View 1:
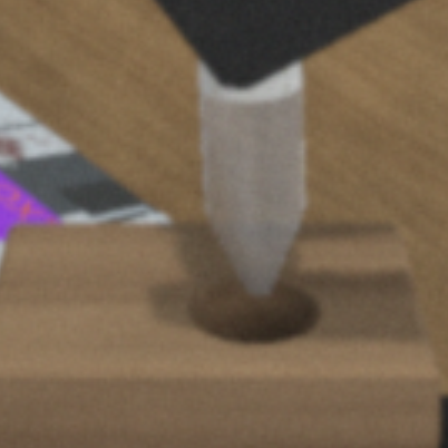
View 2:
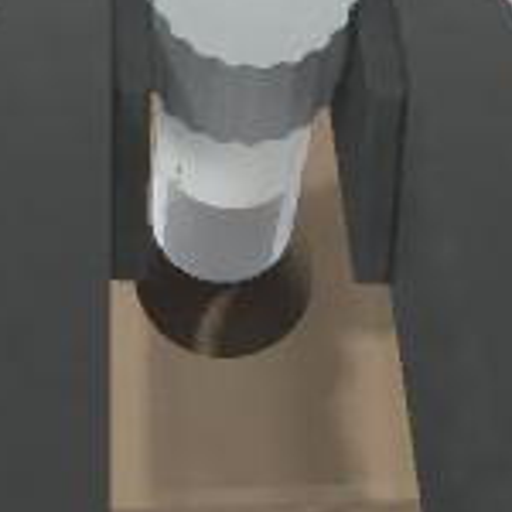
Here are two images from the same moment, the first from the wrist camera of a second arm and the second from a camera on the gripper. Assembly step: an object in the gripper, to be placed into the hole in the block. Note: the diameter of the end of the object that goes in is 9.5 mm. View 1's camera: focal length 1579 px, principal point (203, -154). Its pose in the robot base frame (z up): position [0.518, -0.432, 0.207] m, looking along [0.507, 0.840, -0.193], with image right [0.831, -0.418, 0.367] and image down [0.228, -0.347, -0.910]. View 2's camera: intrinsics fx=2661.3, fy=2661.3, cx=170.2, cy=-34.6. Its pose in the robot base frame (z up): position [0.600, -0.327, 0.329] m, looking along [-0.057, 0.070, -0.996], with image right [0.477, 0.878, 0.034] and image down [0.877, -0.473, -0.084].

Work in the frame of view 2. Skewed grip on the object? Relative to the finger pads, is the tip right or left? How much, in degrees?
0 degrees
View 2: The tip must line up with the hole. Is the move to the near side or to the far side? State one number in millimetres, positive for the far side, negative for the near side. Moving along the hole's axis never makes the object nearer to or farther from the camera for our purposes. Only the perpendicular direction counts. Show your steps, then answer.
View 2: tip at (215, 264), hole at (223, 271)
View 1: tip at (258, 289), hole at (254, 310)
Let g be the gap along the axis, d the offset away from view 2's camera, and s the offset to the right in view 2
s ≈ -0.6 mm
In view 2 it looks 0.4 mm out along the axis: 0.34 g + 0.94 d = 0.4
In view 1 it looks 1.9 mm out along the axis: 0.88 g + 0.06 d + 0.47 s = 1.9
Solving: g = 2.5 mm, d = -0.5 mm
Final answer: 0.5
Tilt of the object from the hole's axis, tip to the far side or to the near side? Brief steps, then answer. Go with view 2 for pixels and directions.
Tip at (215, 264)
30 mm back along its center line: (240, 74)
If it were straight, that would be at (235, 93)
The difference has a component of 19.9 px to the far side
At about 15.16 px/mm, that's 19.9 / 15.16 = 1.3 mm
Its rear end leans asin(1.3 / 30) = 2° that way, so its tip points to the near side
Final answer: near side
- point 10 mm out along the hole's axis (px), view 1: (254, 214)
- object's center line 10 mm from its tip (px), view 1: (254, 192)
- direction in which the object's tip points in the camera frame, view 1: [0.04, 0.98, 0.19]
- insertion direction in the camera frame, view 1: [0.00, 0.98, 0.20]
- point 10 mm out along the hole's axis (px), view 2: (229, 221)
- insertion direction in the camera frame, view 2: [-0.02, 0.44, 0.90]
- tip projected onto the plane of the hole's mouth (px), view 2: (214, 277)
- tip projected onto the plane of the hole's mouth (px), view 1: (258, 314)
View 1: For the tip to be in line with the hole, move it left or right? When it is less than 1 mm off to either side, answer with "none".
none
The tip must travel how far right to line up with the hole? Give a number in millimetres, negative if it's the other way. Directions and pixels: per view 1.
-0.4
